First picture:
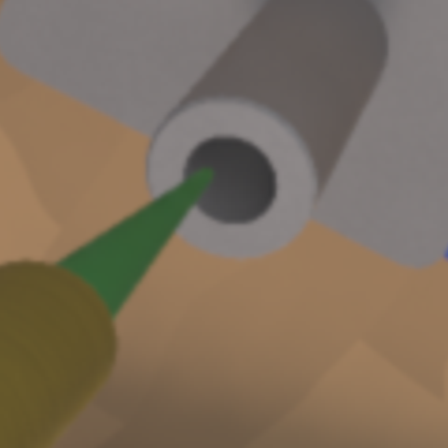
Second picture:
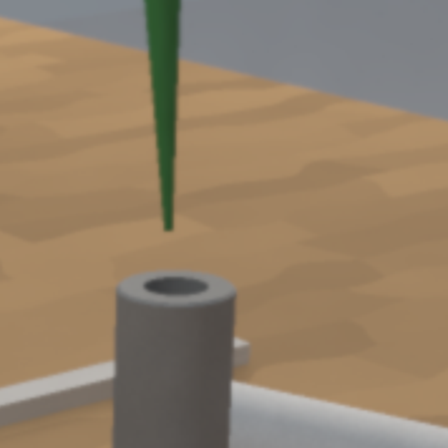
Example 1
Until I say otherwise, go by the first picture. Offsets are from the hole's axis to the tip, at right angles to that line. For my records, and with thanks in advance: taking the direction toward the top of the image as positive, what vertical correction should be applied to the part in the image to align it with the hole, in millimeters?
-3.4 mm
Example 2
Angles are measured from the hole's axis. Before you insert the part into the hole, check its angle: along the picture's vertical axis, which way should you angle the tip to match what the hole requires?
Up
